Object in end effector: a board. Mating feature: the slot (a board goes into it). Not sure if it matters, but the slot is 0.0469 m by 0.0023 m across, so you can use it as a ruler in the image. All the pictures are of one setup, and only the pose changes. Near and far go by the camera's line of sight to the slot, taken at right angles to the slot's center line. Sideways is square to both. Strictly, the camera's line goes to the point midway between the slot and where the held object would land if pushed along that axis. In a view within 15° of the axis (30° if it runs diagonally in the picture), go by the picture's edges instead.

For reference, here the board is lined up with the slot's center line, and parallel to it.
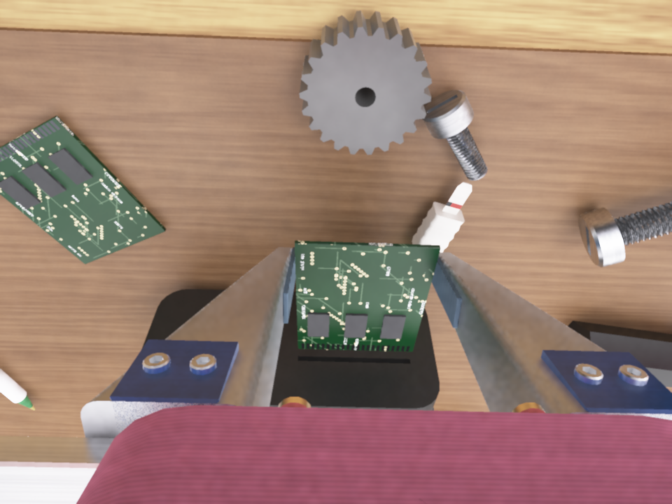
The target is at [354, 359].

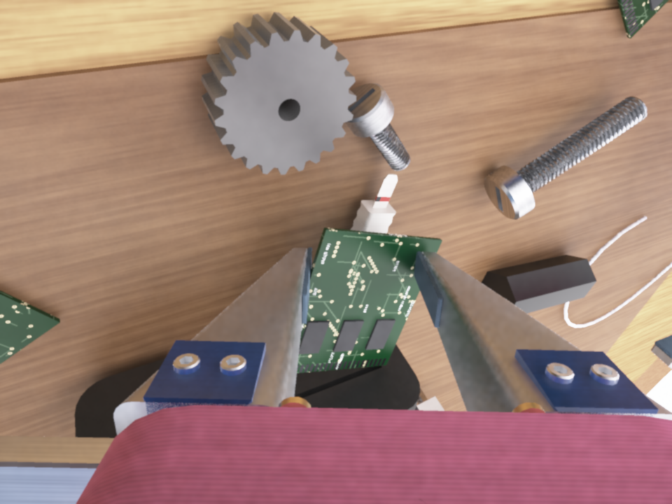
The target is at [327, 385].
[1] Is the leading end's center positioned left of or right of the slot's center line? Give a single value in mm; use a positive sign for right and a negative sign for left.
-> 3

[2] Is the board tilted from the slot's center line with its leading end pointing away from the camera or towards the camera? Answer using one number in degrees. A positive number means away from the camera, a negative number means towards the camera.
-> -18

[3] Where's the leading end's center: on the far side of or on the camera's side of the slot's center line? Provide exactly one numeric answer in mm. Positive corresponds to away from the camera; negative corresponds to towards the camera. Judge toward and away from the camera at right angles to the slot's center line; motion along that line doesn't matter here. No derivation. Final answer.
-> 2

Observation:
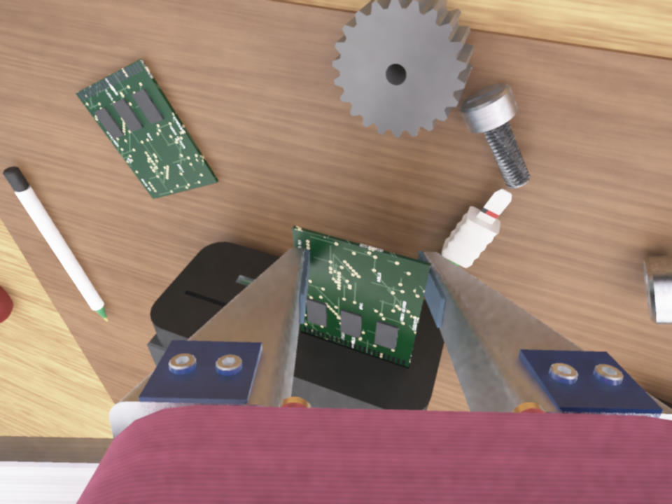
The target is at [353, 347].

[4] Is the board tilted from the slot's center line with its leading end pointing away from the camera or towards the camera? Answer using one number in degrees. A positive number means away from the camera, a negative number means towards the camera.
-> 1

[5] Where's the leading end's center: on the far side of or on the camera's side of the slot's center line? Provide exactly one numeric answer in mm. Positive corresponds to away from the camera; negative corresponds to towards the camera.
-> 0

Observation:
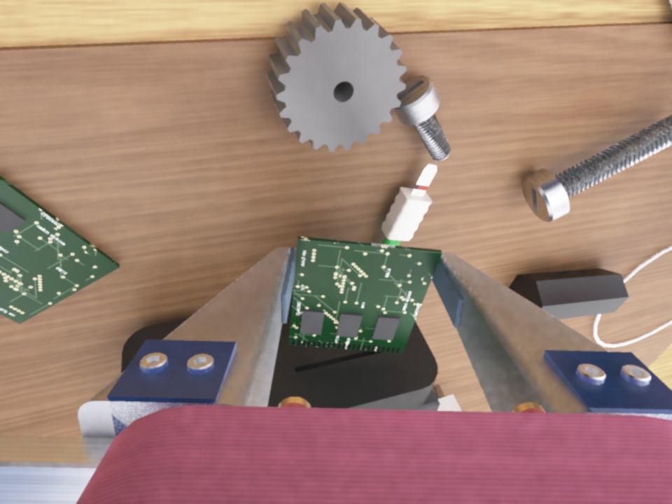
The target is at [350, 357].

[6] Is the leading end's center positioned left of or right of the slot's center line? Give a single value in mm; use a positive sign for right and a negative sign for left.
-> -2

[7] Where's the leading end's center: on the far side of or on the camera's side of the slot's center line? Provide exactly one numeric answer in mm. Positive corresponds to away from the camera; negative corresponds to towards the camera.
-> 0

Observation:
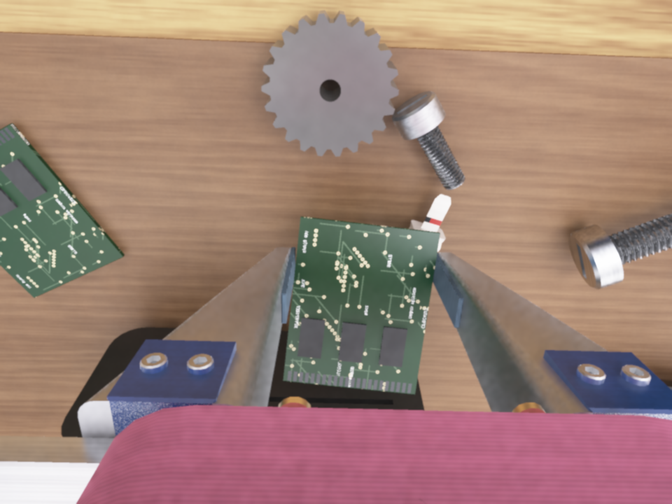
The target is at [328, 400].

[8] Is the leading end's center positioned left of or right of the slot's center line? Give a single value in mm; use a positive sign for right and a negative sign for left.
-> 7

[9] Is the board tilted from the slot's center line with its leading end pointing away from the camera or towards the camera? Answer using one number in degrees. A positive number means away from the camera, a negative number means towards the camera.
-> -22

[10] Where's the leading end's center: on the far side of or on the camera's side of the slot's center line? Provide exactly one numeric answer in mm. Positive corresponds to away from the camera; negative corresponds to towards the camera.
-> 0

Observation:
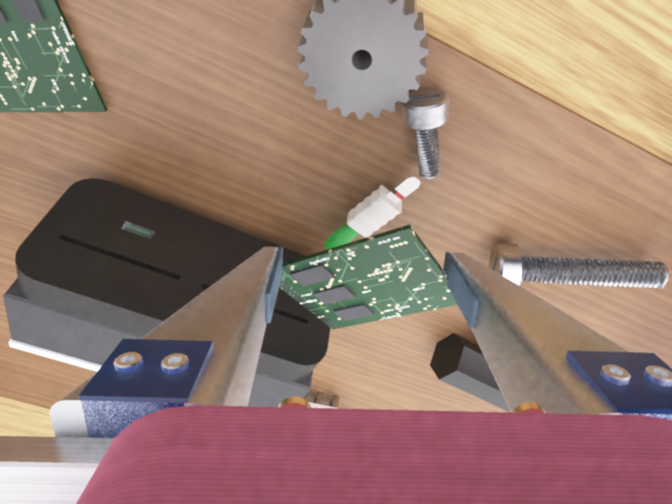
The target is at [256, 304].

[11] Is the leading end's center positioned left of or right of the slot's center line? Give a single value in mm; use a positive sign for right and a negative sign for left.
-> 15

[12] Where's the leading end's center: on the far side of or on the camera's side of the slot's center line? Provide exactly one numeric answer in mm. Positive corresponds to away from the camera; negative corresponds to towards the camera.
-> -4

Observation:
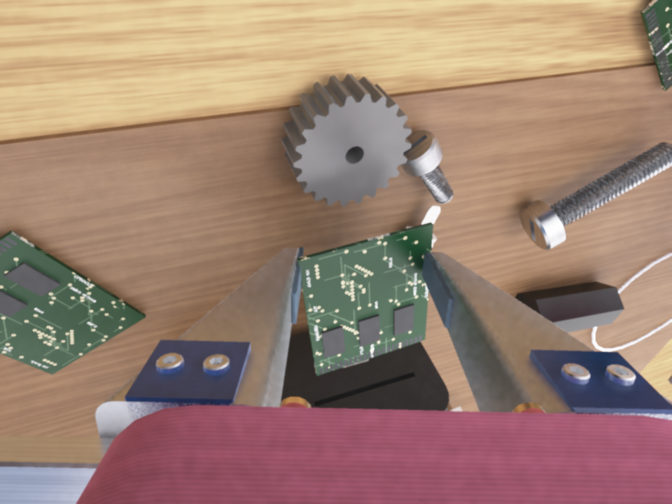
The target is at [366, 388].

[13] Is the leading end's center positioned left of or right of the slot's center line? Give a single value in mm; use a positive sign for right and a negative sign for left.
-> 0

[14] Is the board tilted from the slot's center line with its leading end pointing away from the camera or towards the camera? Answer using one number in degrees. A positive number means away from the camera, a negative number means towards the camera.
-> -4

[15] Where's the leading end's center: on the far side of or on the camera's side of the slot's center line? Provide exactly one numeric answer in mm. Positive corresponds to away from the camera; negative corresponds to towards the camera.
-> 0

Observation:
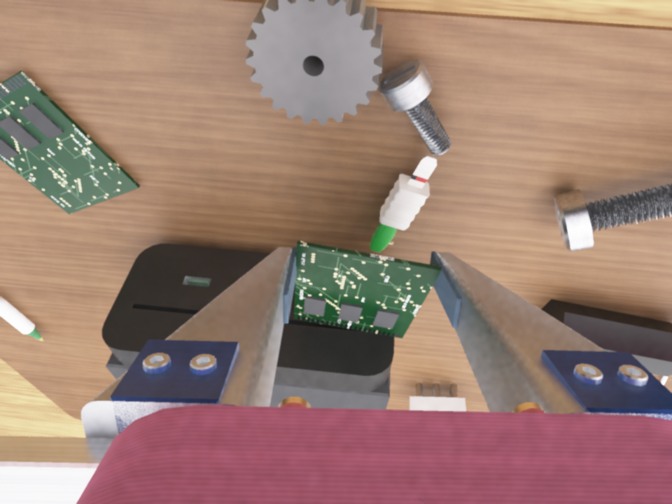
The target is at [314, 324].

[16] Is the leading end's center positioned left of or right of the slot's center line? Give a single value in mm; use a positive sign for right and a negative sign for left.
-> 14

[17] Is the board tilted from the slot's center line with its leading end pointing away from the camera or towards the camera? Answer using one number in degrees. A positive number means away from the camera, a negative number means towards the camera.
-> 7

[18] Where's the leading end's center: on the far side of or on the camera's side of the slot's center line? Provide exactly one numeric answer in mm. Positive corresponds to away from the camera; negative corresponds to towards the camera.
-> -2
